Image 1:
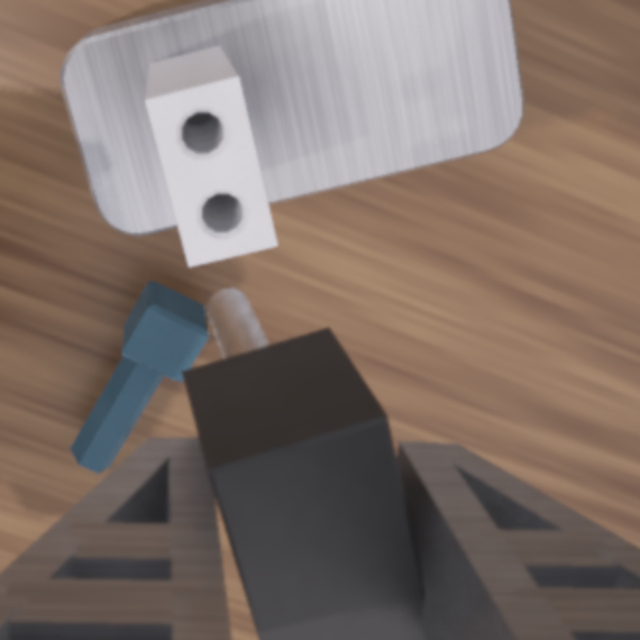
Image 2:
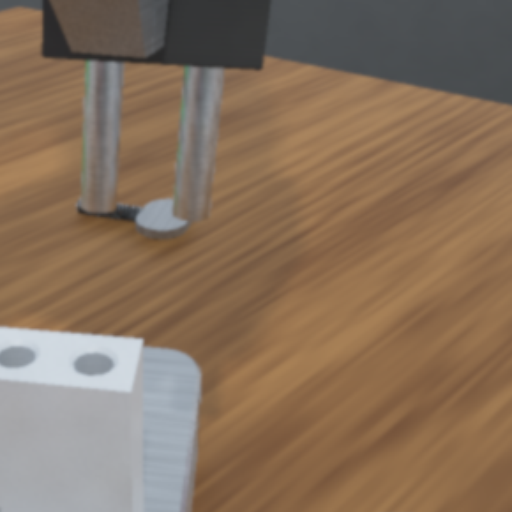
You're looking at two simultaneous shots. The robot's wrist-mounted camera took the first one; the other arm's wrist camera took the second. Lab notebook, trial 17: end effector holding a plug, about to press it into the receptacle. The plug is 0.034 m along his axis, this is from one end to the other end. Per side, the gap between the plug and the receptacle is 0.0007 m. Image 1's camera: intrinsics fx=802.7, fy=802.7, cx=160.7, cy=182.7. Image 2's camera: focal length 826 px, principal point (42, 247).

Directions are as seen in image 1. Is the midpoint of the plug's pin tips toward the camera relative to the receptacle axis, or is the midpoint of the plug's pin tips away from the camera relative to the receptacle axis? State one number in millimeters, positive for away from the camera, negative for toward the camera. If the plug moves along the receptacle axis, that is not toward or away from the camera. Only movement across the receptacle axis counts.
14
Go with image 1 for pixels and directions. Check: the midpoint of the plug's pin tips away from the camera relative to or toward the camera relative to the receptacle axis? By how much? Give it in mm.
Away, 14 mm
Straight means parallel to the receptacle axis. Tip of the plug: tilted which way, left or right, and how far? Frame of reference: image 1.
6° to the left
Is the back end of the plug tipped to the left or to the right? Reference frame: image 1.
right
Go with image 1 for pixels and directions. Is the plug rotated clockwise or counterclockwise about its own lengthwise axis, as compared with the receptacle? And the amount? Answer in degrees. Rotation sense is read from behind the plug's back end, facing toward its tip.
Counterclockwise, 1°
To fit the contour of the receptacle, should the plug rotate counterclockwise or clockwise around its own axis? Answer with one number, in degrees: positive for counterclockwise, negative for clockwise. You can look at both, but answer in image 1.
-1
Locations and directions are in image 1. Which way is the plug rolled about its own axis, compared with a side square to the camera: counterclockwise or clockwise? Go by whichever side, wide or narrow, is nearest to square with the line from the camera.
Clockwise
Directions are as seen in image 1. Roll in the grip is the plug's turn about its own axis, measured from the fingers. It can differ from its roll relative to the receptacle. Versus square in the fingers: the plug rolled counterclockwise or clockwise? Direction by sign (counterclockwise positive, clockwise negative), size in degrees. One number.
16
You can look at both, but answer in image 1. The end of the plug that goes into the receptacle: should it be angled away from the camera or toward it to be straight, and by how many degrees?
Away from the camera, 3°
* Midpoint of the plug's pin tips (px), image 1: (240, 353)
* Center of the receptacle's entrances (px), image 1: (213, 174)
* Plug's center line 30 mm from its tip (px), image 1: (319, 546)
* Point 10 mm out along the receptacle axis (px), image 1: (217, 195)
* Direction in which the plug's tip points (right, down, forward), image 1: [-0.11, -0.30, 0.95]
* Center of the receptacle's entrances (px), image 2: (54, 356)
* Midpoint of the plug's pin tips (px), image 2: (144, 210)
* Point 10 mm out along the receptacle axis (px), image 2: (50, 300)
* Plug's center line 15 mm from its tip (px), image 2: (151, 96)
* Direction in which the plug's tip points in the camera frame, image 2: [-0.02, 0.92, 0.40]
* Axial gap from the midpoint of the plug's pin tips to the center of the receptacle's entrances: 26 mm
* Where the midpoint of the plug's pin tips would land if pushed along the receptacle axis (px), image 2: (144, 372)
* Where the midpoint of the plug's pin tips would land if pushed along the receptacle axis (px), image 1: (223, 267)
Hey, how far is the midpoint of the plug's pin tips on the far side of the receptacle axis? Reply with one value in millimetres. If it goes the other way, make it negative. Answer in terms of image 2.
-4
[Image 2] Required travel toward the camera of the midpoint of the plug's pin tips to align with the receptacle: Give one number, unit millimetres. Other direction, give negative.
-4
